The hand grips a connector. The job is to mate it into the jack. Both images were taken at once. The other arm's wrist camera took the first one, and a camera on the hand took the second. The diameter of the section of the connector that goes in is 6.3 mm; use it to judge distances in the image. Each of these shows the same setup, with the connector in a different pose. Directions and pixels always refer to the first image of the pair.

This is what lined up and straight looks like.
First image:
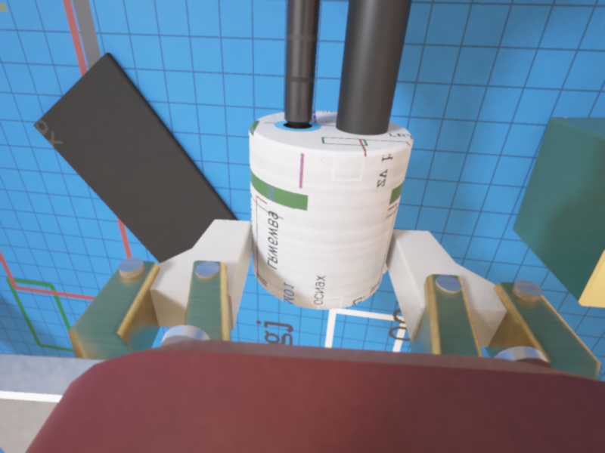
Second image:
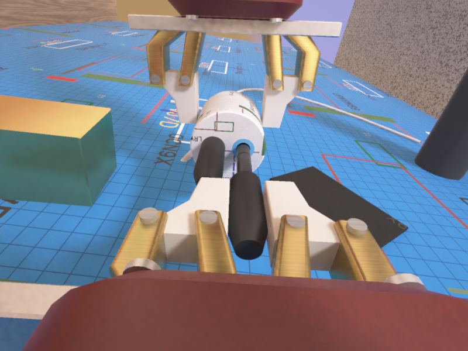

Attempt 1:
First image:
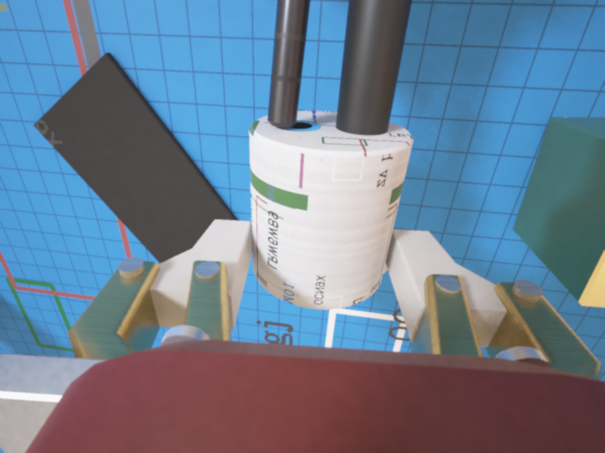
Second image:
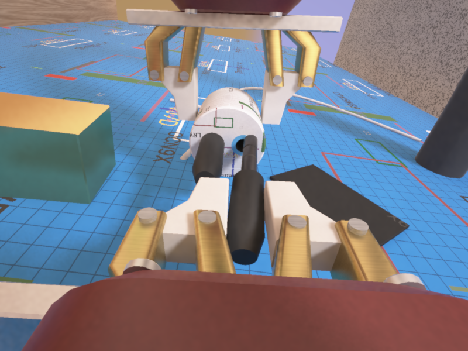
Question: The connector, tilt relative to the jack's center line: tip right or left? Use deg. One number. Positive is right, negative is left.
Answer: -4
